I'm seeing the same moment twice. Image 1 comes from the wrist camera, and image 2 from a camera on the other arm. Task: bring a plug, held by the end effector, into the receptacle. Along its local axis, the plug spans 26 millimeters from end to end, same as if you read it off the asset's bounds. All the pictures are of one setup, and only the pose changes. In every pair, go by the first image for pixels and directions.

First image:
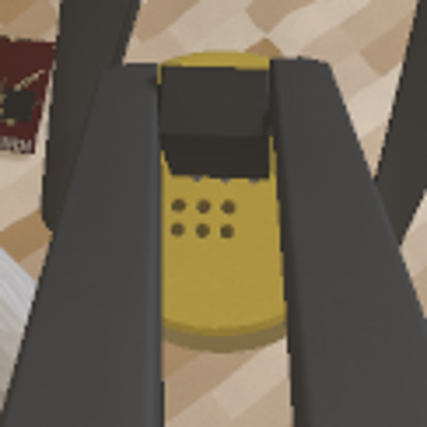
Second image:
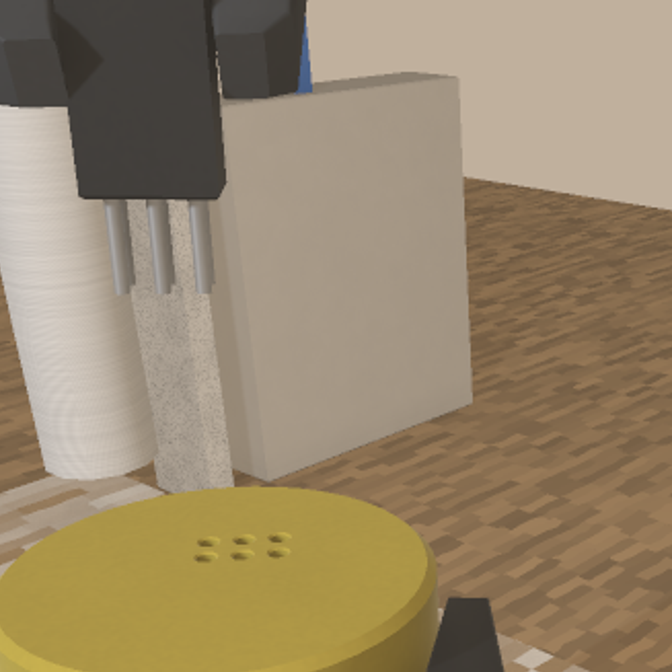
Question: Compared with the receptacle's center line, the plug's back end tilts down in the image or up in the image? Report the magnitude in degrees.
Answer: Down, 2 degrees
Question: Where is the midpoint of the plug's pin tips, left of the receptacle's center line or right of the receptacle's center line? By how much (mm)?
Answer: Right, 4 mm
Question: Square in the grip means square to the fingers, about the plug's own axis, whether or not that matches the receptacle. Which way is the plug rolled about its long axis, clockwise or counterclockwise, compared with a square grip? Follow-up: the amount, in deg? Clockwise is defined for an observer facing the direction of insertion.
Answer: Clockwise, 5 degrees
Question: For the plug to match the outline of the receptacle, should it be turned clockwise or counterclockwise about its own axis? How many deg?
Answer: 0 degrees

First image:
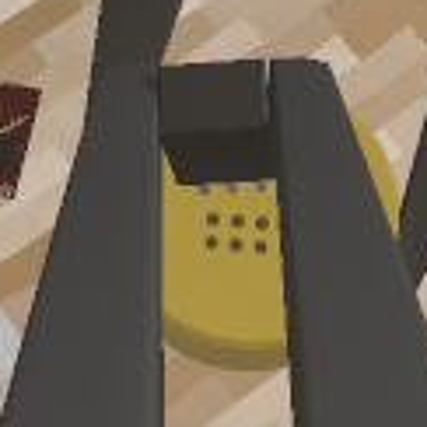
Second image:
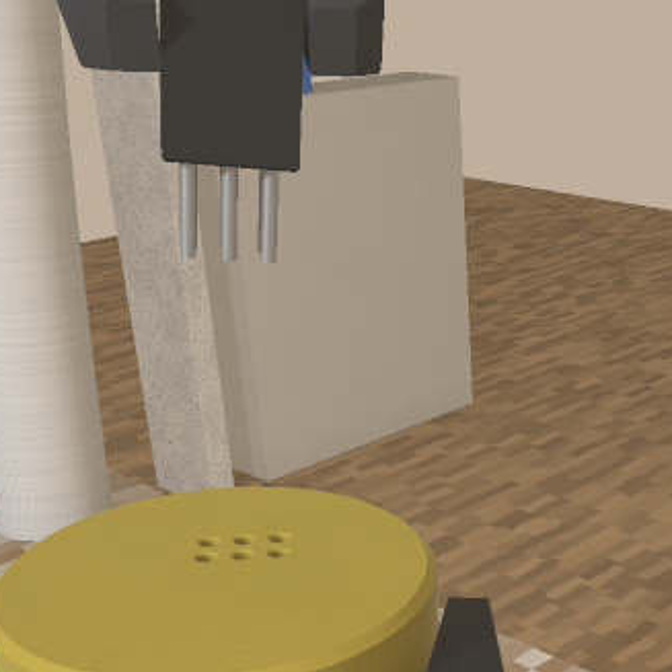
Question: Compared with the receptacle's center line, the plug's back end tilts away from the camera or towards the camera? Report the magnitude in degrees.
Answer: Towards, 1 degree
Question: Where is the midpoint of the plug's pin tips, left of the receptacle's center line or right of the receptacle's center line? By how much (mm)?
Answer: Left, 1 mm
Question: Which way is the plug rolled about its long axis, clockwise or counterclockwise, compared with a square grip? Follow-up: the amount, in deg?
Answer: 0 degrees
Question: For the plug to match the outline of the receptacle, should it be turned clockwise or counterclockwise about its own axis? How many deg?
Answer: Clockwise, 7 degrees

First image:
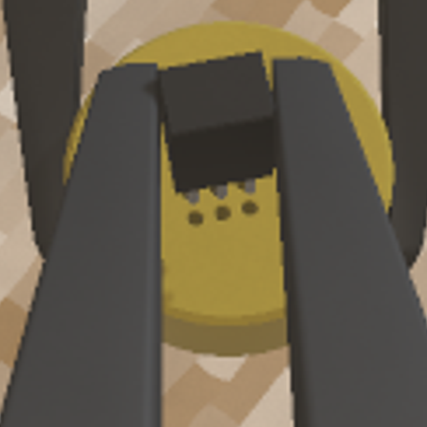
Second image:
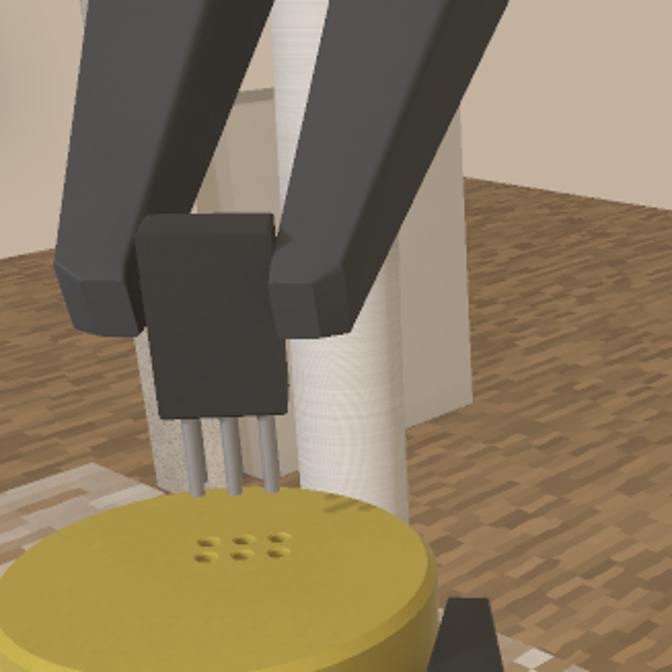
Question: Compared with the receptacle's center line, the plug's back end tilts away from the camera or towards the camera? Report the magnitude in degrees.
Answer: 0 degrees
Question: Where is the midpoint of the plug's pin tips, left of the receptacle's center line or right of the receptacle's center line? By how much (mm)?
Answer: 0 mm
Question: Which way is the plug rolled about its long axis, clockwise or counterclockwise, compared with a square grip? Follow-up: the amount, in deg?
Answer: Counterclockwise, 9 degrees
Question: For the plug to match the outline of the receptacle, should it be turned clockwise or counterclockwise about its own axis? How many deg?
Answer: 0 degrees
